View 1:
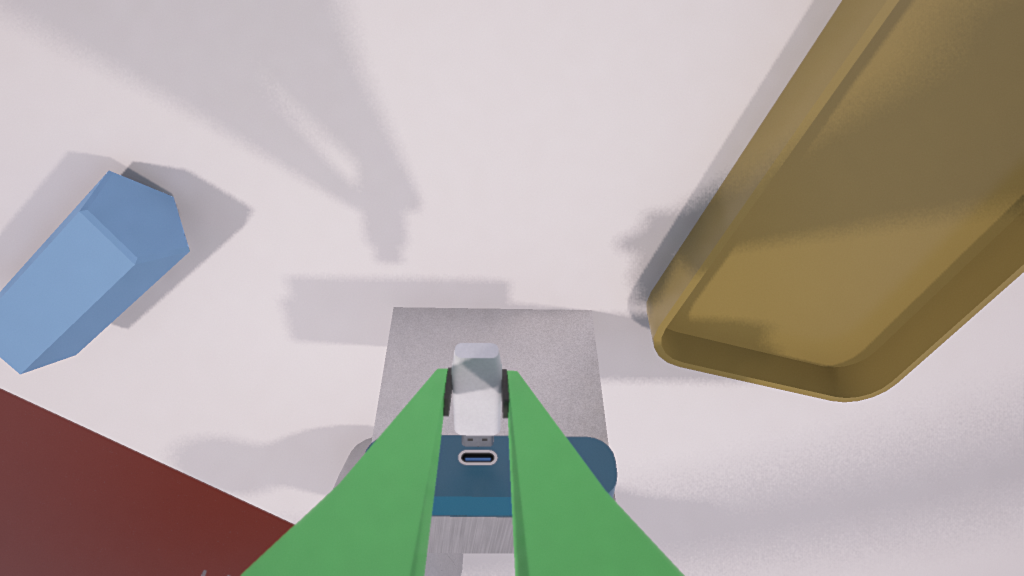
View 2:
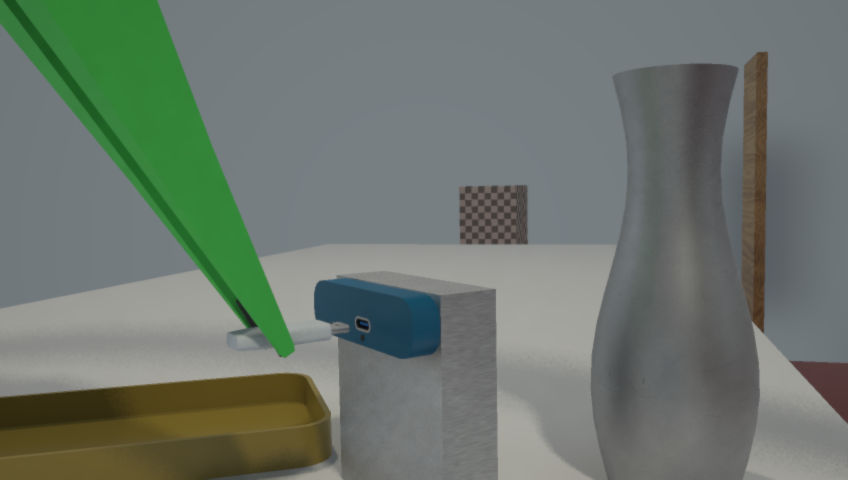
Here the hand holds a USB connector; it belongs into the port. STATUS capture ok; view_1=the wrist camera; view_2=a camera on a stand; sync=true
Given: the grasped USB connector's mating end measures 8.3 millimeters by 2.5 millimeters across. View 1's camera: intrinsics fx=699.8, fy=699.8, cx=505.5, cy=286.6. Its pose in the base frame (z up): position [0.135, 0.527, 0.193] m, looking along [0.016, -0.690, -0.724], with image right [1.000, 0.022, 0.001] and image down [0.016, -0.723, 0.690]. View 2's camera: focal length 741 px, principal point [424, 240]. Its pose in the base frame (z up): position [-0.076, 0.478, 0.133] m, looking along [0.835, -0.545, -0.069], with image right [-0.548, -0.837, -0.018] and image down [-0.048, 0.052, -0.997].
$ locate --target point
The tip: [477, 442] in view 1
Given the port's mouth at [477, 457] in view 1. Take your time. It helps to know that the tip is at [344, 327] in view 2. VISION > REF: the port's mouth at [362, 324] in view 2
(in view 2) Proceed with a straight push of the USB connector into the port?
Yes. It's lined up and straight, so slide it straight in.
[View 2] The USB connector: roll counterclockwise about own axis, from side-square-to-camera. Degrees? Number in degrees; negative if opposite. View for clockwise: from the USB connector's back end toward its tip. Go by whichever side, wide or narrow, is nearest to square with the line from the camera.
-11.7
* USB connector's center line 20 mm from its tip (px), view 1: [477, 395]
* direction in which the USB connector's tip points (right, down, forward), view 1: [-0.02, 0.72, 0.69]
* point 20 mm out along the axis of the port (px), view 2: [305, 331]
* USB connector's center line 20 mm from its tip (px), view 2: [284, 334]
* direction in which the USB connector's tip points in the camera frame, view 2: [0.84, -0.05, 0.55]
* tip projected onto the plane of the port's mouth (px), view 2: [362, 324]
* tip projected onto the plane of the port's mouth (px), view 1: [477, 457]
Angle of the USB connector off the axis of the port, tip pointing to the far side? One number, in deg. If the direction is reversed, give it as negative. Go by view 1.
0.0
